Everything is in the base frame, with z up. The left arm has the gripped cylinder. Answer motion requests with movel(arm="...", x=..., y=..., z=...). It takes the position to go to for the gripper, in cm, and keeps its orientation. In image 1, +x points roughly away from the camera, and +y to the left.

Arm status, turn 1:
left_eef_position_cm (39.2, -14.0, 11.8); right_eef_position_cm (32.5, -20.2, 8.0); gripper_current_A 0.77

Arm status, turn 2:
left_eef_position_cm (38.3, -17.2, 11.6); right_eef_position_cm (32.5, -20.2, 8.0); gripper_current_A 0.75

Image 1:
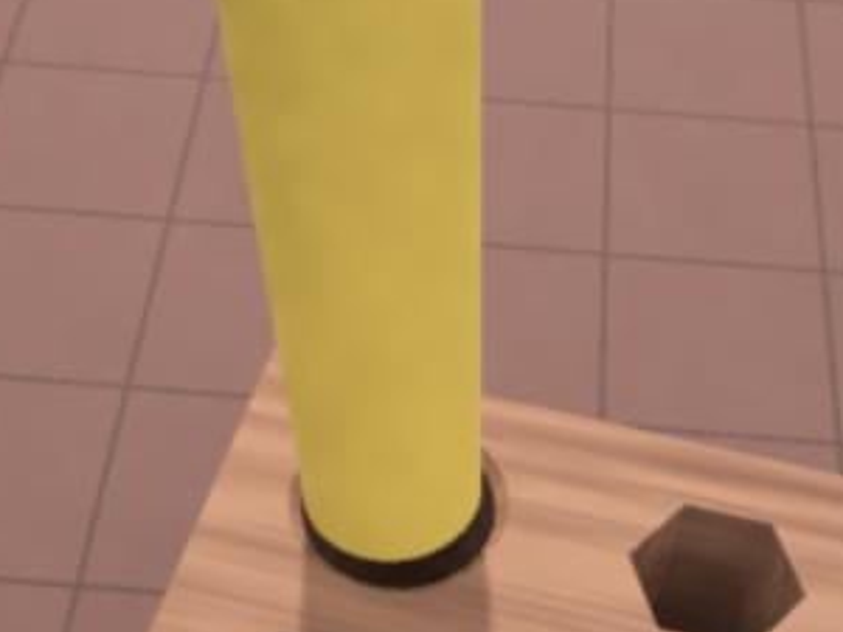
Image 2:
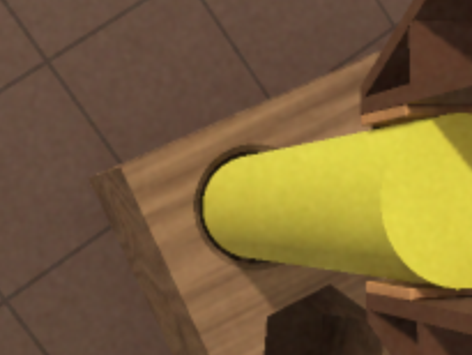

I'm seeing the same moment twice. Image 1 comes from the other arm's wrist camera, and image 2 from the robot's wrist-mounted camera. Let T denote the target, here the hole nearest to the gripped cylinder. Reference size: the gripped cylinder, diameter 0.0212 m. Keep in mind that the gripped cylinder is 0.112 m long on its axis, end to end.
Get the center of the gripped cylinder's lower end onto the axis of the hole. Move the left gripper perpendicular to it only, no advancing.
movel(arm="left", x=38.2, y=-17.3, z=11.6)

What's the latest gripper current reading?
0.75 A

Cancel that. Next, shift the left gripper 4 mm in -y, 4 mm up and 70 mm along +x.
movel(arm="left", x=45.3, y=-17.6, z=12.0)
